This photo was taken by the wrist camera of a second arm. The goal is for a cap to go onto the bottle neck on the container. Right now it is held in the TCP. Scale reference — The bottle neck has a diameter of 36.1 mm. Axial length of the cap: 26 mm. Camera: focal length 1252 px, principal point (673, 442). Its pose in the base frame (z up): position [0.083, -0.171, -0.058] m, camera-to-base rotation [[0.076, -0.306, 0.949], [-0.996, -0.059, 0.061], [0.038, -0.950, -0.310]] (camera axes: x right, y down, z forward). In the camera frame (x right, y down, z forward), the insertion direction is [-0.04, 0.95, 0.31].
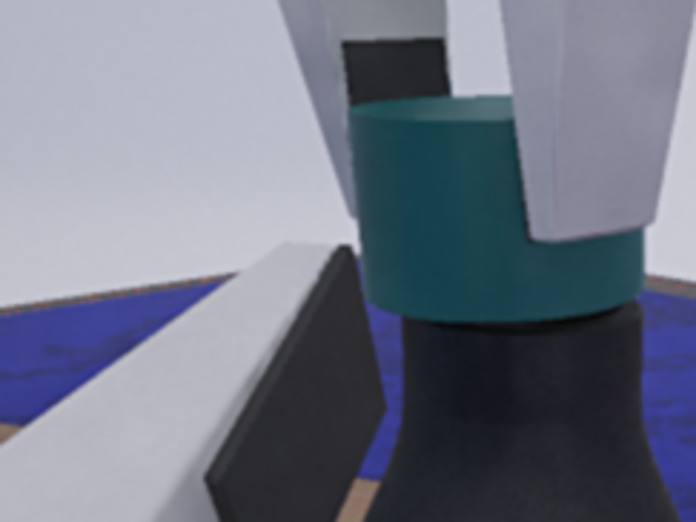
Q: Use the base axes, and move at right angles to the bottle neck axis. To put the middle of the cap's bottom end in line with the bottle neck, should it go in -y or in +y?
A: -y
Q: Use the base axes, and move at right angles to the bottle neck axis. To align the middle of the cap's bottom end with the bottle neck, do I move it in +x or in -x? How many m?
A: 0.0007 m +x
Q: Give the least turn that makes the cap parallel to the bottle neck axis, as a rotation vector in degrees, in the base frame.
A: [3, 2, 0]
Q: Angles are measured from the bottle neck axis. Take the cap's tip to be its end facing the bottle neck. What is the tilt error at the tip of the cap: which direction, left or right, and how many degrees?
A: Right, 3°
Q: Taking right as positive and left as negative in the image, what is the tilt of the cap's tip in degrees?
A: 3°
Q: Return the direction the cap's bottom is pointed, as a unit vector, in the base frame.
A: [0.03, -0.04, -1.00]
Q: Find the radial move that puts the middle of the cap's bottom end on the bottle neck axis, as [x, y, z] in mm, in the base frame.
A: [0.7, -2.4, 0.0]
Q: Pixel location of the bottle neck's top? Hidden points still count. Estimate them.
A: (523, 302)
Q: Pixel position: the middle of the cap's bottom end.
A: (506, 288)
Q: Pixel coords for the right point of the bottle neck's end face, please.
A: (638, 303)
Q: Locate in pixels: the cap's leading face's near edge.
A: (506, 323)
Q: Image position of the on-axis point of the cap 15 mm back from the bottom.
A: (501, 186)
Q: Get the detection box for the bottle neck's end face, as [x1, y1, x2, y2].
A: [405, 280, 638, 328]
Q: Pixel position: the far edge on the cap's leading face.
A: (507, 261)
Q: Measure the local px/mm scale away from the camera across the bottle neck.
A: 1.4
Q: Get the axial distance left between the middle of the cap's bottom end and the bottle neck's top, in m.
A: 0.0020
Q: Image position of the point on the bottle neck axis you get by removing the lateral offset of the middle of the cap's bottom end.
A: (523, 288)
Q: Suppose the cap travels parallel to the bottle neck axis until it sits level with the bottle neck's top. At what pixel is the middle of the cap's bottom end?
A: (506, 302)
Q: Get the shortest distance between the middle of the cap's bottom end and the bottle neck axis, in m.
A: 0.0025
